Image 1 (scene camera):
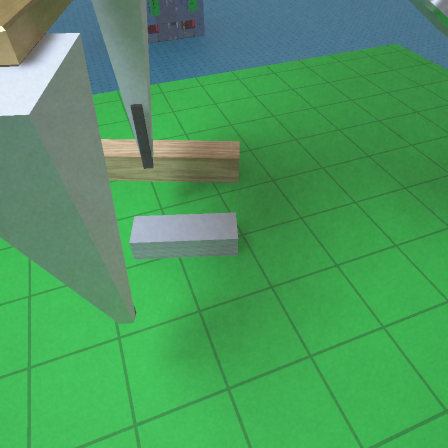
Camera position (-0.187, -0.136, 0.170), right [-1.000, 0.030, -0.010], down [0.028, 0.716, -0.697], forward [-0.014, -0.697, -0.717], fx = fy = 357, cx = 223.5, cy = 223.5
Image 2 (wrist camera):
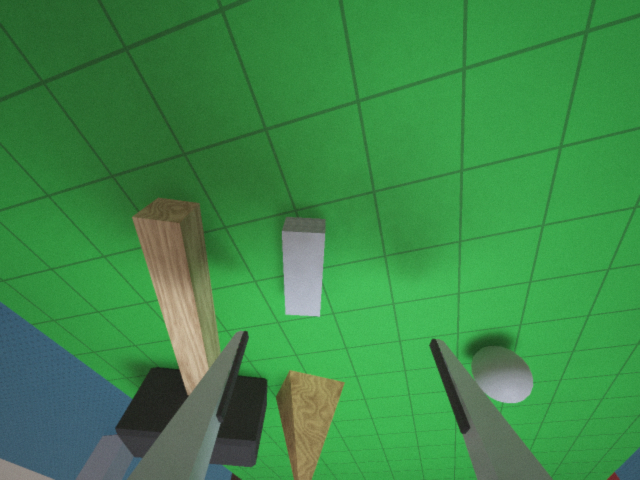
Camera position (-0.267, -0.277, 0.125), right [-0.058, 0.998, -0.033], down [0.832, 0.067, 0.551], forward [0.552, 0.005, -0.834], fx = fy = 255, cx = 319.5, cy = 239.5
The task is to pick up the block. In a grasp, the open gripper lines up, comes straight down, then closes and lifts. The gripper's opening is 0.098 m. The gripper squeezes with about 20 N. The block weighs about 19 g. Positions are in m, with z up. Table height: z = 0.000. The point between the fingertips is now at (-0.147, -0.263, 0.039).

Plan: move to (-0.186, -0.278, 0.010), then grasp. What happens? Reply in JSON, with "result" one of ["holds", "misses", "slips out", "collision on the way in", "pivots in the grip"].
{"result": "holds"}
